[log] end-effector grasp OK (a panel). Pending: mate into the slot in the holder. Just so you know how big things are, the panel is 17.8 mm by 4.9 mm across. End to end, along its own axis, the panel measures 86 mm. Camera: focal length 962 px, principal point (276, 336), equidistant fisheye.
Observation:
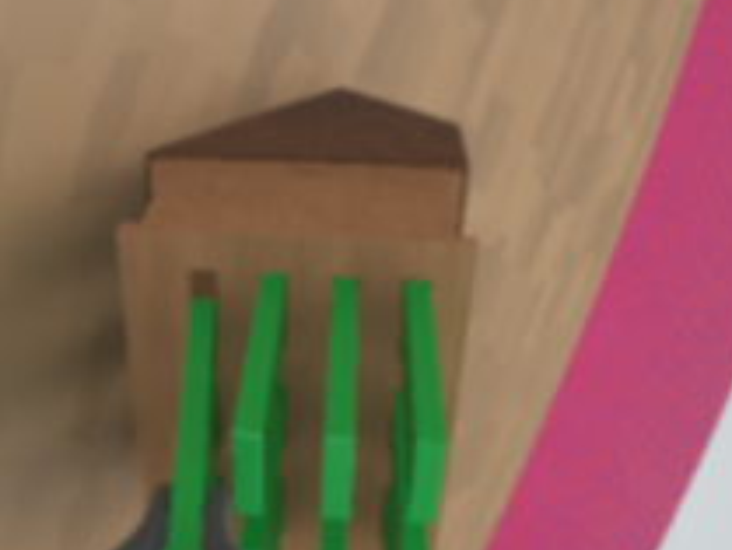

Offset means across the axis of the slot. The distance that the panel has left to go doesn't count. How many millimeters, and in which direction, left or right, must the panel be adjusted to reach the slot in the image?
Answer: 1.5 mm, left
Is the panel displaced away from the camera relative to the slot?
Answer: Yes
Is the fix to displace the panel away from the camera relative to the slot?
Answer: No
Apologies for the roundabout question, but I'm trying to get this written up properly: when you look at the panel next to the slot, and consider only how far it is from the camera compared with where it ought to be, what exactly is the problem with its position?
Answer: It's too far from the camera
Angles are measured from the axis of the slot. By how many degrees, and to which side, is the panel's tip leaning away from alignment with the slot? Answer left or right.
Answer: 6 degrees, left
